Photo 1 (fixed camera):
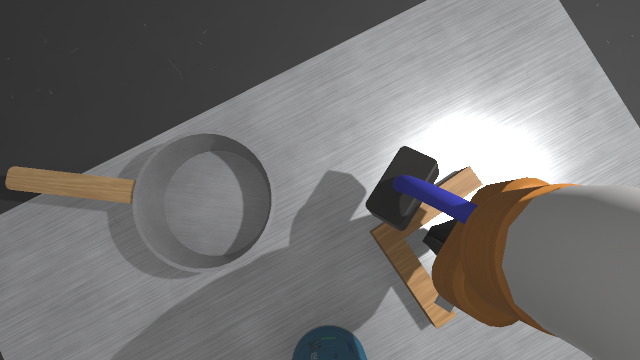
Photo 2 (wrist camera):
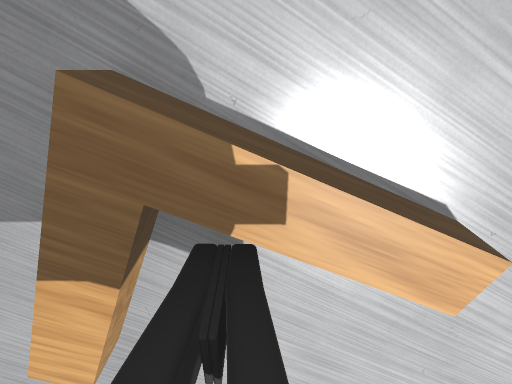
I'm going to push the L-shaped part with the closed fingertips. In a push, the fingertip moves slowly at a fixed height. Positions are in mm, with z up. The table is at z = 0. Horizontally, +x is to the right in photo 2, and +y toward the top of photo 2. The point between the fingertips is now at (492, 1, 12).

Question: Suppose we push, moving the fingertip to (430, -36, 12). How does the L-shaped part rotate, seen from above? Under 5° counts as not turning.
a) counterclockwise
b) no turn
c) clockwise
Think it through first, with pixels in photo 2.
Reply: The push goes from (226, 265) to (68, 339).
In photo 2, it goes mostly left.
The center of mass is at (200, 238).
The push's line passes below the center of mass.
Pushing left, below the center of mass, turns it clockwise.
Answer: c
